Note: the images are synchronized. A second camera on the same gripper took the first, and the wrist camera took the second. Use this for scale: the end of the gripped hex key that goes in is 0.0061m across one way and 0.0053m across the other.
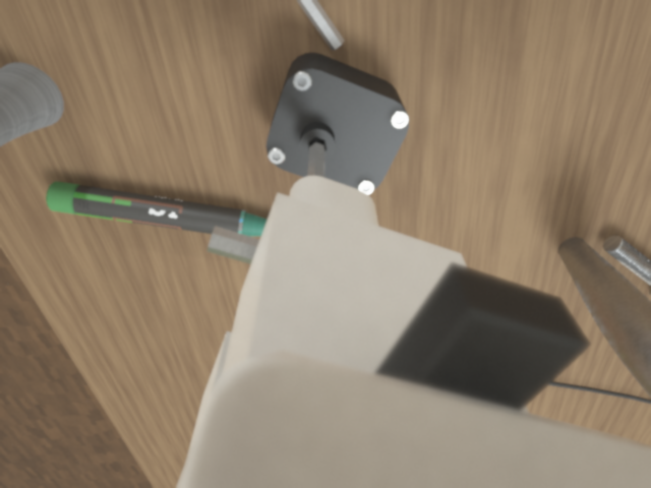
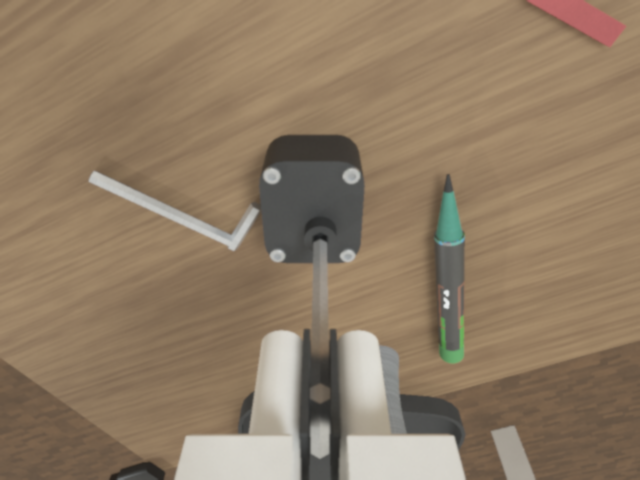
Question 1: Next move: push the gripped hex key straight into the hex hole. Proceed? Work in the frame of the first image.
Yes. It's lined up and straight, so push it straight in.
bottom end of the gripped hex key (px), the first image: (317, 149)
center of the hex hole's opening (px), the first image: (317, 146)
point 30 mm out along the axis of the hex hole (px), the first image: (316, 183)
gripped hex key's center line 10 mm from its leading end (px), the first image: (316, 161)
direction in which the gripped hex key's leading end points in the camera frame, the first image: [0.00, -0.58, 0.82]
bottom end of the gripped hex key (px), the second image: (320, 245)
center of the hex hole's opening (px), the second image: (320, 240)
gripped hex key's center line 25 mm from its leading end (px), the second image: (320, 286)
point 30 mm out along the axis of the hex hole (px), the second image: (320, 289)
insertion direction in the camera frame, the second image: [0.00, -0.58, 0.81]
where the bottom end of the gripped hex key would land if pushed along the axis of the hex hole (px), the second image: (320, 240)
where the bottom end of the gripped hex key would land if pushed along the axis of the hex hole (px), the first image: (317, 146)
